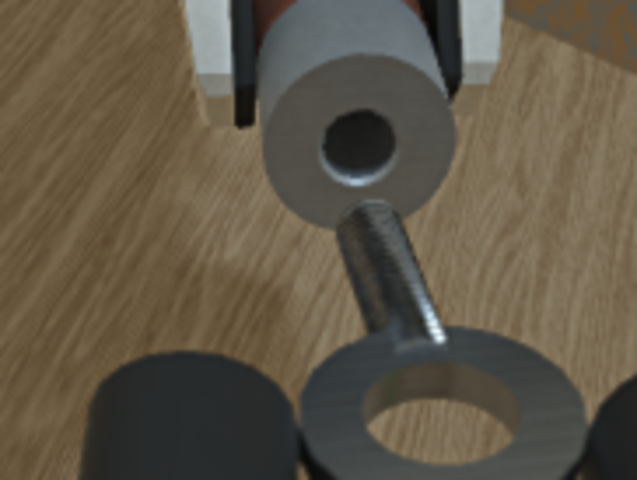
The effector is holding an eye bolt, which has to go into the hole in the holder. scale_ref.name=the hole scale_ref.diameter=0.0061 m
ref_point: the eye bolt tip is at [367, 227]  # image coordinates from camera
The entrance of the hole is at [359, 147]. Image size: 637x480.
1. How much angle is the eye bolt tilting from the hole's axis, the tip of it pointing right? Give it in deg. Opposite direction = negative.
-4.8

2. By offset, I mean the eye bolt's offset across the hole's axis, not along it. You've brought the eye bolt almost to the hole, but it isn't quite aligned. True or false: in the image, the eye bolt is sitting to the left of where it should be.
True

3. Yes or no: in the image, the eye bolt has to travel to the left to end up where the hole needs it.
No

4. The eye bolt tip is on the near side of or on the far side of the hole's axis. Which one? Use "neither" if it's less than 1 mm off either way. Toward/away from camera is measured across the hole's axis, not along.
Near side

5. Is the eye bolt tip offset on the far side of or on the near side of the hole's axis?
Near side

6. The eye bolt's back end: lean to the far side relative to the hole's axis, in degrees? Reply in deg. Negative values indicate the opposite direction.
2.1

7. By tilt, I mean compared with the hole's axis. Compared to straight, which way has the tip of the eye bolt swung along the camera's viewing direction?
Toward the camera

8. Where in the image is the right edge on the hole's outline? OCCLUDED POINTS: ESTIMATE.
[395, 138]

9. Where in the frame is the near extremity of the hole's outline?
[352, 114]

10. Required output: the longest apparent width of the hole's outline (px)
74 px

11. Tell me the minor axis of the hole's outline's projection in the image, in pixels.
66 px

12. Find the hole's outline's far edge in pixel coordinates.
[366, 179]

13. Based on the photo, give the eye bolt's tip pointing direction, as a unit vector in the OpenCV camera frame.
[-0.14, -0.71, 0.68]

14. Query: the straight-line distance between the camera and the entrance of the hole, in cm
12.0 cm

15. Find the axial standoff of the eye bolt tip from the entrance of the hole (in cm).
1.6 cm

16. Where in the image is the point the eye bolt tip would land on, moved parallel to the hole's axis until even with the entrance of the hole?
[346, 120]
